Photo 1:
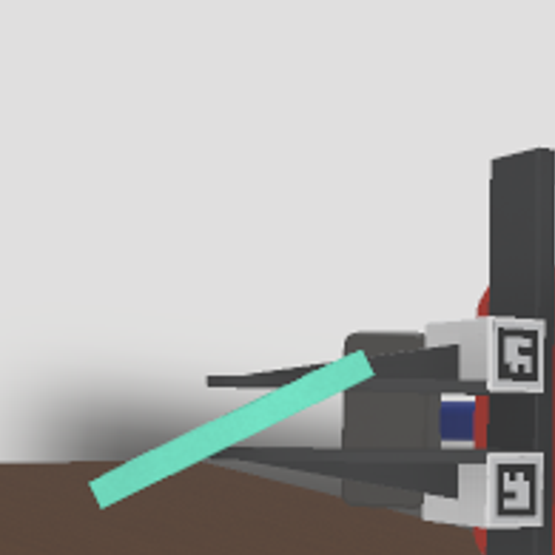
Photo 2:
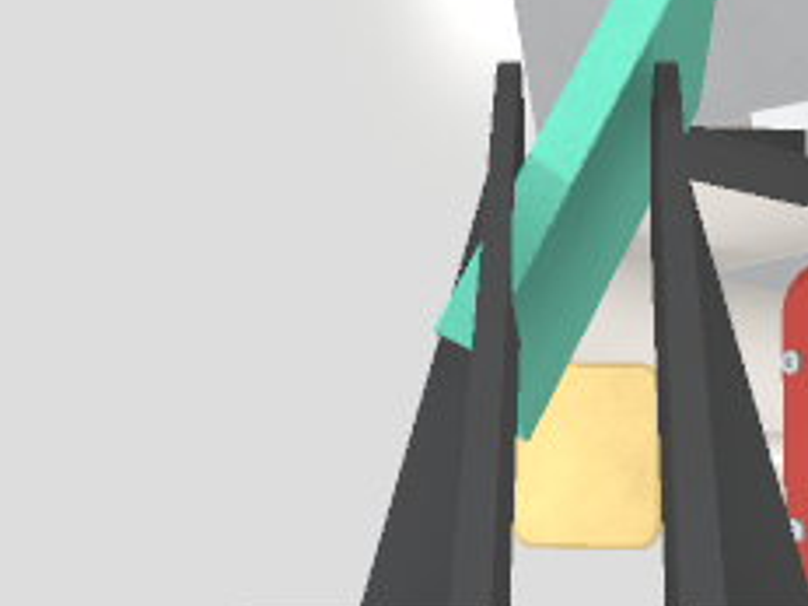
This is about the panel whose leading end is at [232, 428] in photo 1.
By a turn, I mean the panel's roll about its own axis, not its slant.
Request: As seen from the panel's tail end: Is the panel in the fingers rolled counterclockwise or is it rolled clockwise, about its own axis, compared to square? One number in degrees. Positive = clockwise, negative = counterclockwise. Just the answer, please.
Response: +27

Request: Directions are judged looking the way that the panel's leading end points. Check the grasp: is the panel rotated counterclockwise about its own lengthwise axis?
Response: No

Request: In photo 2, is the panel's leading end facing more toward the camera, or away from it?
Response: Away

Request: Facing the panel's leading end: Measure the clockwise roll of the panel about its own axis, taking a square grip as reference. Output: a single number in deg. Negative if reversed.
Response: -27
